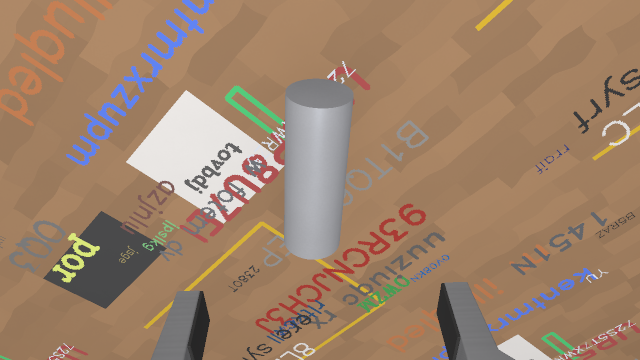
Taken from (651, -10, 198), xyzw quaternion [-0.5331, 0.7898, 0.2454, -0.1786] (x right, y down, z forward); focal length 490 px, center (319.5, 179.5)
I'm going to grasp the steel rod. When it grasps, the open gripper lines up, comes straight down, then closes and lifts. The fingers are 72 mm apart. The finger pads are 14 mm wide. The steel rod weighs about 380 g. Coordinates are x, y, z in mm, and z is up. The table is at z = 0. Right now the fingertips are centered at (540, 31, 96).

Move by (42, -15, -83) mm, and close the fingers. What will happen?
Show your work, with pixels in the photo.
Open fingertips: (224, 64) and (405, 58)
Their height above the table: 12 mm
Way in: clear.
Between the pads: nothing. They close 5 mm to the side of it.
Answer: The fingers miss it, and close on air.

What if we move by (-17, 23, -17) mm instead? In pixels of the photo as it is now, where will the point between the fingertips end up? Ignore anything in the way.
(279, 311)

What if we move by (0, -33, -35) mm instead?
(405, 201)
